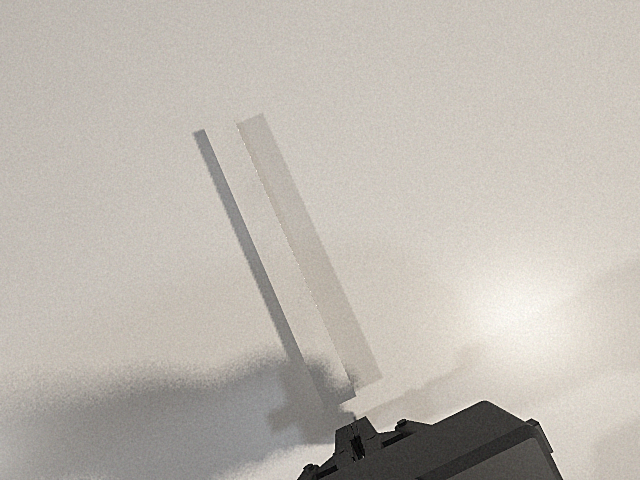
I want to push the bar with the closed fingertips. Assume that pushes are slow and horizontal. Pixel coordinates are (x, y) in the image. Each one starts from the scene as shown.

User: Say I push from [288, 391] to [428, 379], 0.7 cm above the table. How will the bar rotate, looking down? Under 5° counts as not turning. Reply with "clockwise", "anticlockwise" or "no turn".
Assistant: anticlockwise

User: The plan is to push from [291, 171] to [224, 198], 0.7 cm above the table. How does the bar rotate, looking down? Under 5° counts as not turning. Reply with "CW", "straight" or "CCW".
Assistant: CCW

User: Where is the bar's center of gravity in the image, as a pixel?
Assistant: [277, 256]

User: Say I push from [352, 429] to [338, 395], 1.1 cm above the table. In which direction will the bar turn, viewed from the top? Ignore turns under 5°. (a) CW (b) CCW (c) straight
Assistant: c

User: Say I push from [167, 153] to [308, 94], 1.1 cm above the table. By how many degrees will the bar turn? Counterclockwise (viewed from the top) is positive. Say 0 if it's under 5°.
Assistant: -30

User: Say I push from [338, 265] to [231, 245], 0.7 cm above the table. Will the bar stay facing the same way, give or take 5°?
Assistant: Yes

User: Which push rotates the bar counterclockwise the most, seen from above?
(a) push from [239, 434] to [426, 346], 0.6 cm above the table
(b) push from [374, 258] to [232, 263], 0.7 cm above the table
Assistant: (a)
